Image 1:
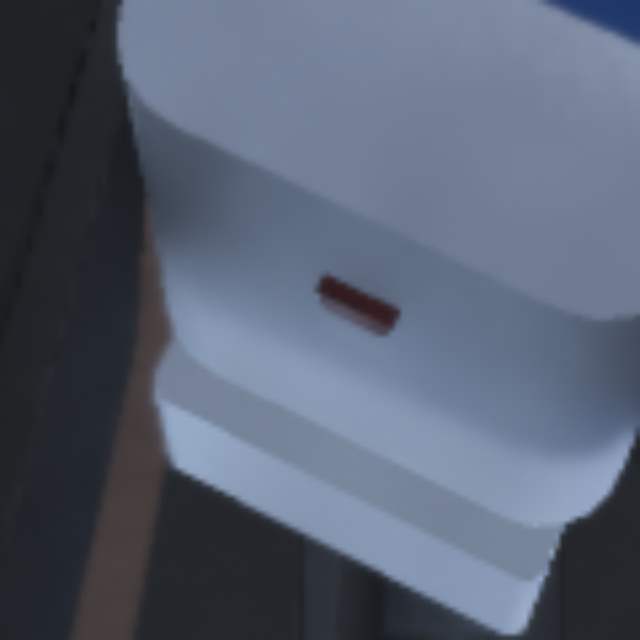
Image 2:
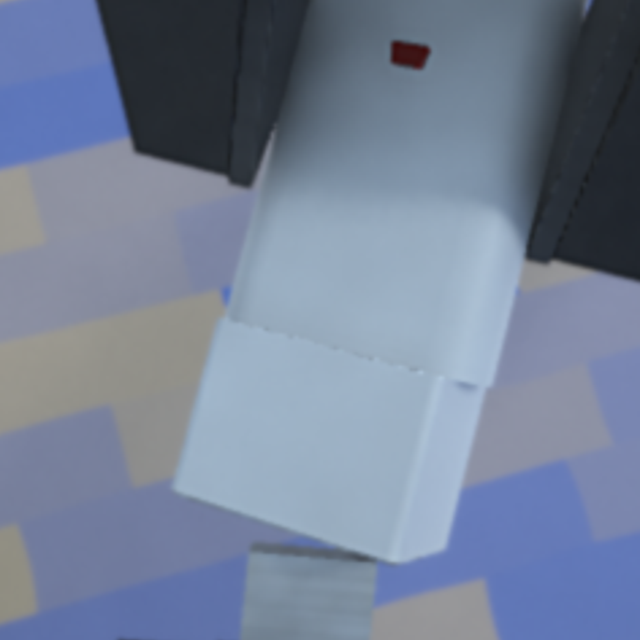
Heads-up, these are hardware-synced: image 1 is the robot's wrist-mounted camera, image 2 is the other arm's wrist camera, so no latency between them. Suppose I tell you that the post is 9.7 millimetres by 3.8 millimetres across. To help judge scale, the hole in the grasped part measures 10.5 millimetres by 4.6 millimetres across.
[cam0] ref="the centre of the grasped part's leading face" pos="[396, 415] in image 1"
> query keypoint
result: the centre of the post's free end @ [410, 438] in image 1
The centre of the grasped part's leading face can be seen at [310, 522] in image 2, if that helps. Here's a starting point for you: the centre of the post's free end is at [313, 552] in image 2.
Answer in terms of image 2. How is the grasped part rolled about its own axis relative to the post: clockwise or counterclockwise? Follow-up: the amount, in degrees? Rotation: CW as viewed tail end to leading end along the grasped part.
22 degrees clockwise
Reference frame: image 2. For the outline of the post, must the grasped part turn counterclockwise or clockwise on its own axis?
Counterclockwise
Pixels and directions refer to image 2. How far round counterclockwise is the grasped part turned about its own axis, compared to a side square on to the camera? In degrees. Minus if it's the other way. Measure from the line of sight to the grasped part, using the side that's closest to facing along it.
-21
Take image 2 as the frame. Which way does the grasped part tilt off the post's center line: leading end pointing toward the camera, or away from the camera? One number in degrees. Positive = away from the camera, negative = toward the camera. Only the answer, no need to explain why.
-1
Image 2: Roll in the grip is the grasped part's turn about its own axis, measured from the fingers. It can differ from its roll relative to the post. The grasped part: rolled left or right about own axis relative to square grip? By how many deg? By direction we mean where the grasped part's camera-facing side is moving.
20 degrees left
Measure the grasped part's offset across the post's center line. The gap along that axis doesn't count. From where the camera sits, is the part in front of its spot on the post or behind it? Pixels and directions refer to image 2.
behind
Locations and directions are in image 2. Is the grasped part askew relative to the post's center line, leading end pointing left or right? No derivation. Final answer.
Left
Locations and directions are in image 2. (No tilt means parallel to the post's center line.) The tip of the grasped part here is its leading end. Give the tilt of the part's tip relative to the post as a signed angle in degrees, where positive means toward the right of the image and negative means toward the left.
-9°
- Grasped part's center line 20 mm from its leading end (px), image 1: [405, 302]
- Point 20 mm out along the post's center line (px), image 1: [348, 341]
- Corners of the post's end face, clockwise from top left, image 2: [252, 541], [376, 552], [377, 563], [248, 552]
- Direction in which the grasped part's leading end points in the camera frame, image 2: [-0.25, 0.97, -0.08]
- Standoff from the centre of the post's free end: 2.1 mm
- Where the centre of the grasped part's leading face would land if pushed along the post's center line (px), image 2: [307, 549]
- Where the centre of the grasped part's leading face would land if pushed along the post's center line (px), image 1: [402, 424]
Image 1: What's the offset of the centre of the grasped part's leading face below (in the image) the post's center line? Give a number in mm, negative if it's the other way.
-0.6
